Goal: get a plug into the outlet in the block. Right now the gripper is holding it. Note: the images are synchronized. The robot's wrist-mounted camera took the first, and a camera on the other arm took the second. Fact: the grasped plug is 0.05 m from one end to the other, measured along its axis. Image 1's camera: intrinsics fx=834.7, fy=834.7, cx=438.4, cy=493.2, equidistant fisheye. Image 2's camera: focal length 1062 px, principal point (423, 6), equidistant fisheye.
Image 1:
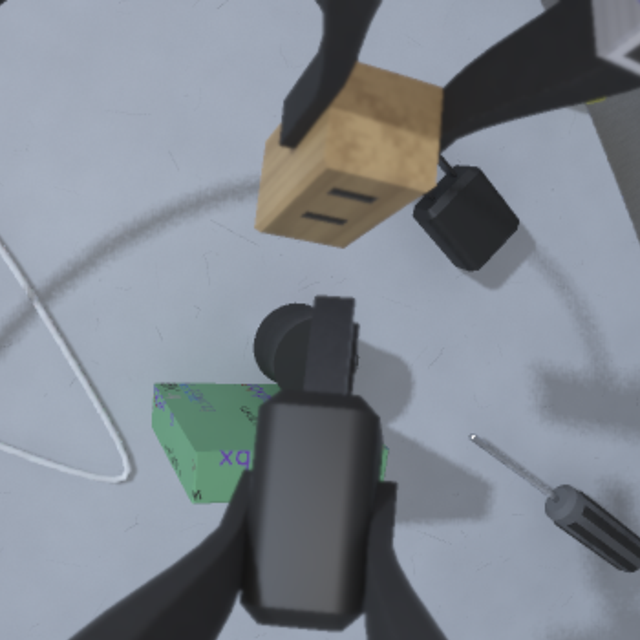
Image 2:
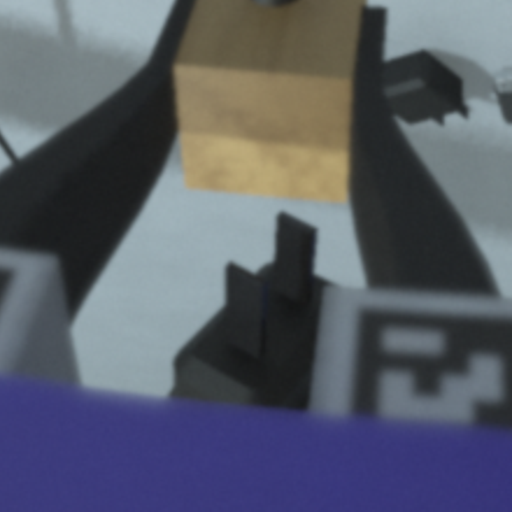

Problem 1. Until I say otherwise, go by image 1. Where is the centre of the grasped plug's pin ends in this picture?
(338, 310)
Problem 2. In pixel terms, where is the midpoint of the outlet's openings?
(338, 207)
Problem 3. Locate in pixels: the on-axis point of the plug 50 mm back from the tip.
(308, 623)
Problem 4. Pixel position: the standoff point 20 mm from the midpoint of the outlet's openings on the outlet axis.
(327, 318)
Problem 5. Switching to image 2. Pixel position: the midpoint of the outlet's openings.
(275, 116)
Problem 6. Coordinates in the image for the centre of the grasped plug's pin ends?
(272, 245)
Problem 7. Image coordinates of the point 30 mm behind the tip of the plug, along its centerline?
(266, 376)
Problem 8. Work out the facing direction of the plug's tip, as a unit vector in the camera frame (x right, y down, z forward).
[0.13, -0.84, -0.52]
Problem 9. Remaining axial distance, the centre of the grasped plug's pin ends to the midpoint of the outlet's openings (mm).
19.5 mm
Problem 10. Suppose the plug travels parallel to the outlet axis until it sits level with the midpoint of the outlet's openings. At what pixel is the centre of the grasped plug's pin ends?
(270, 141)
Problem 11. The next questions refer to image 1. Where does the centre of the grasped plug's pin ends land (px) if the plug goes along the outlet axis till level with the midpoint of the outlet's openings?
(348, 198)
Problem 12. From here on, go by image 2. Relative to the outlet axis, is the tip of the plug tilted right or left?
right
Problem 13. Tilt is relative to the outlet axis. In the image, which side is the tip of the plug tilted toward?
Right
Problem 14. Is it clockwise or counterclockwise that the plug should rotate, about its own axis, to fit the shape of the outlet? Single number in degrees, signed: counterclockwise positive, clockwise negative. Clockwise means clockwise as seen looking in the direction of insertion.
-27
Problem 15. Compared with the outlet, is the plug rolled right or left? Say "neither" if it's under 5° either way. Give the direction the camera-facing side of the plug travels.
left
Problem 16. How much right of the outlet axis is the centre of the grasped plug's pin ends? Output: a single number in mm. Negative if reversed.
-0.7
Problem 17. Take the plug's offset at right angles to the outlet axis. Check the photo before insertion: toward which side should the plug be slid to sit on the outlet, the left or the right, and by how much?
The right, 0.7 mm
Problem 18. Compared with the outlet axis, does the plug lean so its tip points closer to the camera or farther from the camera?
farther
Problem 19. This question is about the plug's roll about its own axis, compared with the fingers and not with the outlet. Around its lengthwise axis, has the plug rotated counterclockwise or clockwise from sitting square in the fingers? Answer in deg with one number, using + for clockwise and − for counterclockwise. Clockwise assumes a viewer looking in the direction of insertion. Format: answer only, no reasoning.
0
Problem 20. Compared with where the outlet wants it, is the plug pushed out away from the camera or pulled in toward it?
Pulled in
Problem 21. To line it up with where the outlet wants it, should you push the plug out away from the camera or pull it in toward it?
Push out
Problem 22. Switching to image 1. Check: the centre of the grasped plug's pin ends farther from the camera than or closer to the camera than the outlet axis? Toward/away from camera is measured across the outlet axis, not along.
closer
